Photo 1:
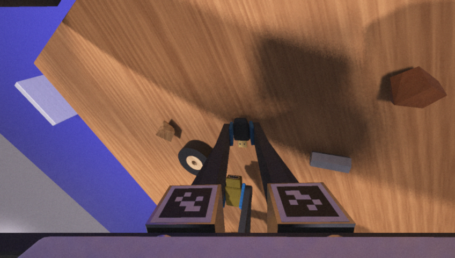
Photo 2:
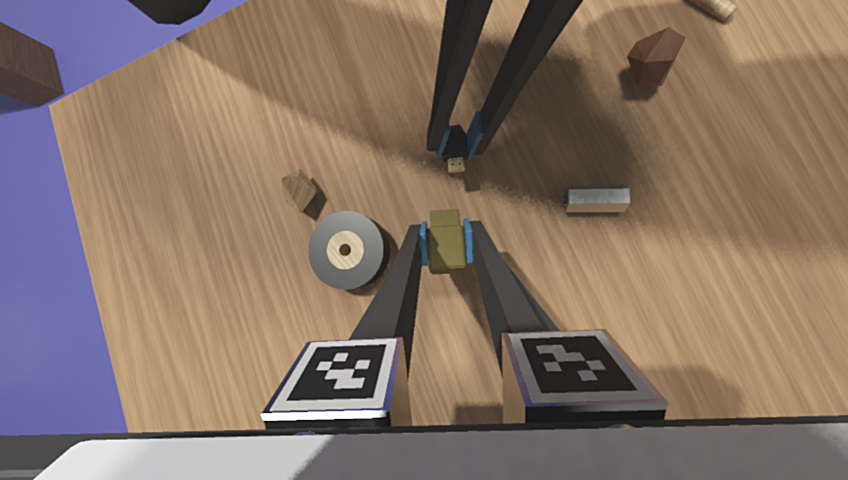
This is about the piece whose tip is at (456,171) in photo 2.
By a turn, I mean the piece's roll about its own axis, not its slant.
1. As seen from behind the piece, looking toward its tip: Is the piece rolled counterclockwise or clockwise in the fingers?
clockwise

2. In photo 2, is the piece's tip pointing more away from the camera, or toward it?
toward
